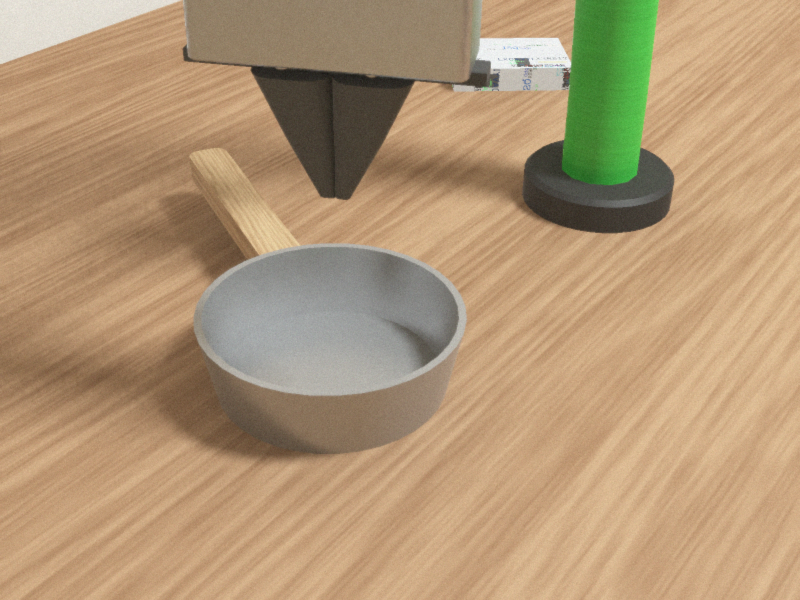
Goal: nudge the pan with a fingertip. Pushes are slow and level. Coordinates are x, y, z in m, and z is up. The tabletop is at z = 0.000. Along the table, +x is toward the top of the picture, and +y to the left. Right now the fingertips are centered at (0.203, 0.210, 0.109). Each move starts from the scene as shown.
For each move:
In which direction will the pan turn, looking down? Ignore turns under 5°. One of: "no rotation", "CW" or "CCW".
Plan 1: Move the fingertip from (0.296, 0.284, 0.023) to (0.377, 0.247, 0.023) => CW
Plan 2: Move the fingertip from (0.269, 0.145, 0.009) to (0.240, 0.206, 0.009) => no rotation
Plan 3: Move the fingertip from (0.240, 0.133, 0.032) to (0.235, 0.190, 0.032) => no rotation
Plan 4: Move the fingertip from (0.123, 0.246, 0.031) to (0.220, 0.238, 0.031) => CW
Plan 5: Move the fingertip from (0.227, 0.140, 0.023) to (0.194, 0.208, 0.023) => CW
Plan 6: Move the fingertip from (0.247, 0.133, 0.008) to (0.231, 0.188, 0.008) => CW
